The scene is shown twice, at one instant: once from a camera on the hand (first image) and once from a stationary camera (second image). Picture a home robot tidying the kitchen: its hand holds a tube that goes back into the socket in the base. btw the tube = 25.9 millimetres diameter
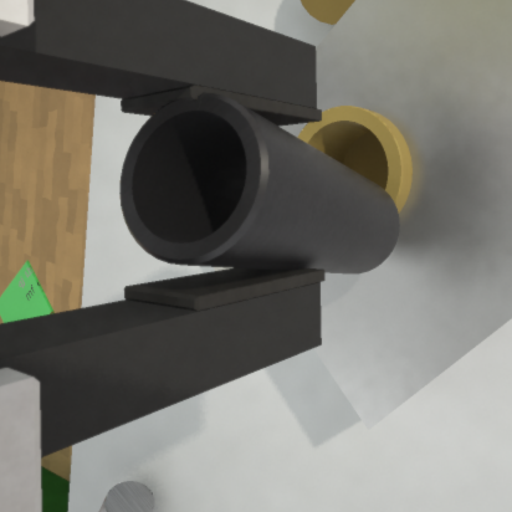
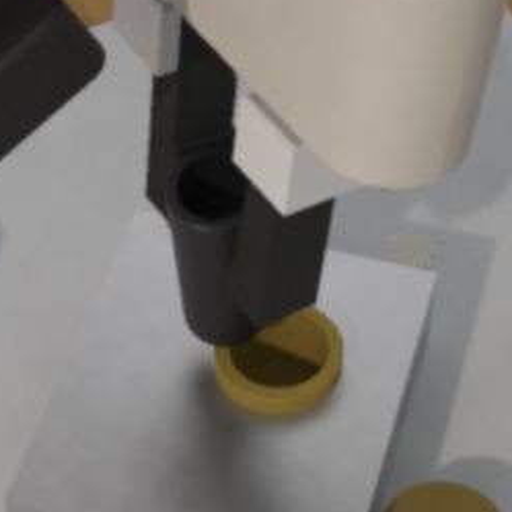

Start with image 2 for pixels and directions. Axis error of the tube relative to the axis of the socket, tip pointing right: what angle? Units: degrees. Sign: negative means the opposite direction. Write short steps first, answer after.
Tip at [226, 308]
50 mm back along its center line: [217, 224]
If it were straight, that would be at [223, 191]
The difference has a component of 5.5 px left
At about 3.66 px/mm, that's 5.5 / 3.66 = 1.5 mm
Its tail end leans asin(1.5 / 50) = 2° that way, so its tip points right
Answer: 2

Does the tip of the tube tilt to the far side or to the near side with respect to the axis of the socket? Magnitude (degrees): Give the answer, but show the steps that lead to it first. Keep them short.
Tip at [226, 308]
50 mm back along its center line: [217, 224]
If it were straight, that would be at [223, 191]
The difference has a component of 29.8 px to the near side
At about 2.68 px/mm, that's 29.8 / 2.68 = 11.1 mm
Its tail end leans asin(11.1 / 50) = 13° that way, so its tip points to the far side
Answer: Far side, 13°

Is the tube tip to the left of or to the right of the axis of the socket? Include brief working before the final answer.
Tip at [226, 308], socket at [278, 347]
Gap along the axis ≈ 9.0 mm
Pushed straight in, it lands at [226, 327]
Its miss has a component of 52.0 px left
Scale that way ≈ 3.32 px/mm
Offset = 52.0 / 3.32 = 15.7 mm
Answer: Left

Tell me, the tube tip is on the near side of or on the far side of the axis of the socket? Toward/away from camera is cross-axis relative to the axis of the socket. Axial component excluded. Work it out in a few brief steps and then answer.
Image 2: tip at [226, 308], socket at [278, 347]
Image 1: tip at [354, 226], socket at [341, 171]
Let g be the gap along the axis, d the offset away from image 2's camera, and s the offset to the right in image 2
s ≈ -15.7 mm
In image 2 it looks 11.6 mm out along the axis: 0.62 g + 0.78 d + 0.02 s = 11.6
In image 1 it looks 14.5 mm across the axis (down is positive): 0.88 d - 0.47 s = 14.5
Solving: g = 9.0 mm, d = 8.1 mm
Answer: Far side
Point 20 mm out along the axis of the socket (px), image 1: [303, 169]
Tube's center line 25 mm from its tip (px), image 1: [315, 214]
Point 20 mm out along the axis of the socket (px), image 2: [279, 305]
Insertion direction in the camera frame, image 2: [0.00, 0.62, 0.79]
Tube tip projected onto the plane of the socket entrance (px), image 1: [369, 224]

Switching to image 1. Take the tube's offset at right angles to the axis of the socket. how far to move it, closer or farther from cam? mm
farther, 8.5 mm

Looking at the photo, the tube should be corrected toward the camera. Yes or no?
No
